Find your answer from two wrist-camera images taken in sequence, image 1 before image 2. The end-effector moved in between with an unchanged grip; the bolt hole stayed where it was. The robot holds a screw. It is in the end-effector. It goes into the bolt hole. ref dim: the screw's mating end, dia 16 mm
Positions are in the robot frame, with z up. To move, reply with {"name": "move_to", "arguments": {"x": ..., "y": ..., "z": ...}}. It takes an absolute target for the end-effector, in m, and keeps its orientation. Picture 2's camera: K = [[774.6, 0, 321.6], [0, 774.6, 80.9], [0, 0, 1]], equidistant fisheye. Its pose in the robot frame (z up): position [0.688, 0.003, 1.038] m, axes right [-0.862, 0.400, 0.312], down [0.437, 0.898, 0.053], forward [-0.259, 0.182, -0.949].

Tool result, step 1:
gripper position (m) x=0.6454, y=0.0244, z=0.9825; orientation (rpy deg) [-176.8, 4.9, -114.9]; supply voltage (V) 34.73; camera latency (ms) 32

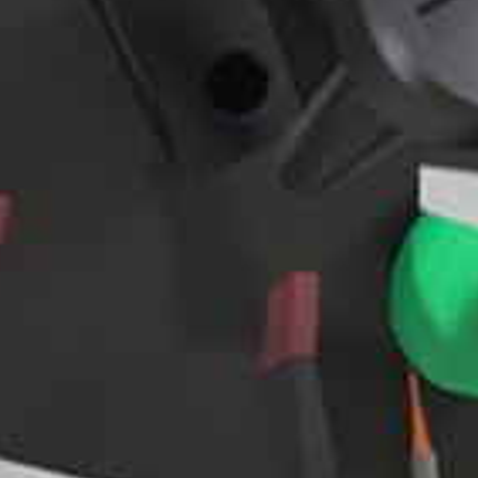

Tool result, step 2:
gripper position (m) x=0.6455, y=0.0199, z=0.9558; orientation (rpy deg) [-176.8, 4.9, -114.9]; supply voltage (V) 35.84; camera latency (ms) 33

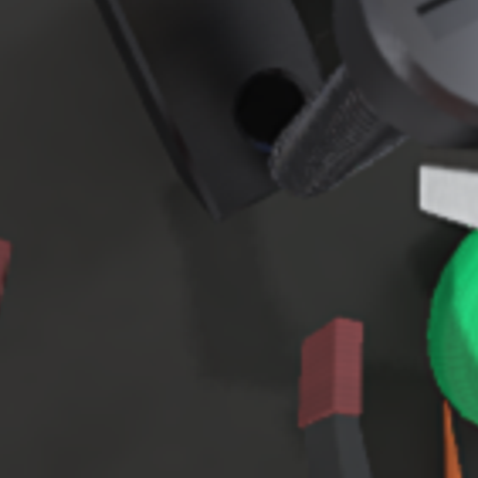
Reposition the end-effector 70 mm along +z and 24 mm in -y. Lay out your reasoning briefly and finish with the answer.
Now at x=0.6455, y=0.0199, z=0.9558
Move by x=0.0000, y=-0.0240, z=0.0700
x: 0.6455 + 0.0000 = 0.6455
y: 0.0199 - 0.0240 = -0.0041
z: 0.9558 + 0.0700 = 1.0258
Final answer: {"name": "move_to", "arguments": {"x": 0.6455, "y": -0.0041, "z": 1.0258}}

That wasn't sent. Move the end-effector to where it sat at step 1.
{"name": "move_to", "arguments": {"x": 0.6454, "y": 0.0244, "z": 0.9825}}
